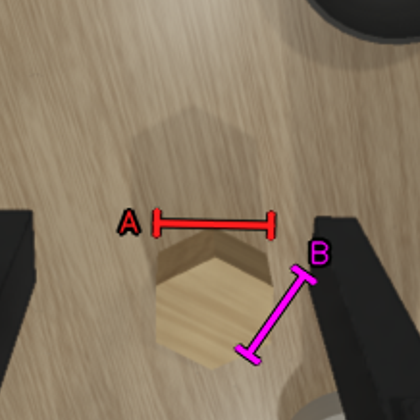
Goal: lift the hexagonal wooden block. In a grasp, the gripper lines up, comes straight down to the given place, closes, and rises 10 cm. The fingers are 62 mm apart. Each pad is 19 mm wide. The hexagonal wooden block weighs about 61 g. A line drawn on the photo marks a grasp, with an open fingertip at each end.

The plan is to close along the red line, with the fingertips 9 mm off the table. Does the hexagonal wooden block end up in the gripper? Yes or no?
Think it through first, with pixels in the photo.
Open fingertips: (156, 223) and (271, 225)
Way in: clear.
The fingers overlap it by 22 mm from their tips.
They meet a corner or a slope.
That's too steep for friction to hold.
Answer: No
